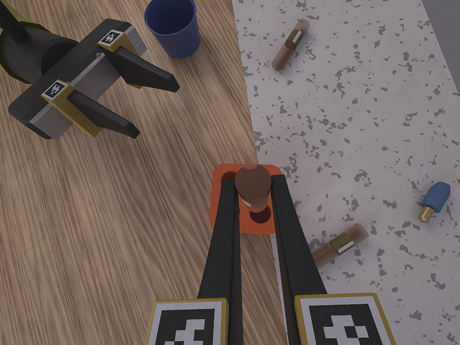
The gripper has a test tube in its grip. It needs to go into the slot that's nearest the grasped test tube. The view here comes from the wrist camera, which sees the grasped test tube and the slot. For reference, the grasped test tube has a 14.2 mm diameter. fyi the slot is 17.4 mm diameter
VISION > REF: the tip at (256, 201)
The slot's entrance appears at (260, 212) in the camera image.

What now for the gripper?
Move the test tube 2.5 mm to the right and 2.8 mm toward the bottom of the picture. Then slide it straight in.
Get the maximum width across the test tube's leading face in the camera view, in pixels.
21 px
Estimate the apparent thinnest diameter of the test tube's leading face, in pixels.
20 px
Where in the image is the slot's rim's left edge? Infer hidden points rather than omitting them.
(249, 212)
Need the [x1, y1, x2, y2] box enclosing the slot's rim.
[249, 201, 271, 223]
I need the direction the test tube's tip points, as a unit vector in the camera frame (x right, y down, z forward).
[0.12, 0.23, 0.96]
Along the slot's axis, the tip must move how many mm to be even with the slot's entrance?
Can't tell exactly from nearly end-on: roughly 43 to 65 mm. A look from the side would settle it.
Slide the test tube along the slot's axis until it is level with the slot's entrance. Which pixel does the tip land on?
(257, 209)
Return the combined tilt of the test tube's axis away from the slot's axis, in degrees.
0°
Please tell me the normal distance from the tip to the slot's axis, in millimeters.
3.8 mm
